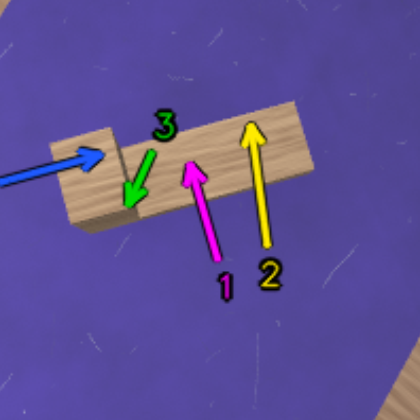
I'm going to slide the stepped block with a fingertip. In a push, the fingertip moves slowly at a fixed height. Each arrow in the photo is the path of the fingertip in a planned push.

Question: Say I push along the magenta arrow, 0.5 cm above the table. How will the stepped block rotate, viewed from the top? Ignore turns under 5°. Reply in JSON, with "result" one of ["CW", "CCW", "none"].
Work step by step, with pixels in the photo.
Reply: The push goes from [217, 258] to [190, 165].
In the photo, it goes mostly up.
The center of mass is at [153, 174]. Projected to the push's height, it's at [155, 178].
The push's line passes right of the center of mass.
Pushing up, right of the center of mass, turns it counterclockwise.
Answer: {"result": "CCW"}
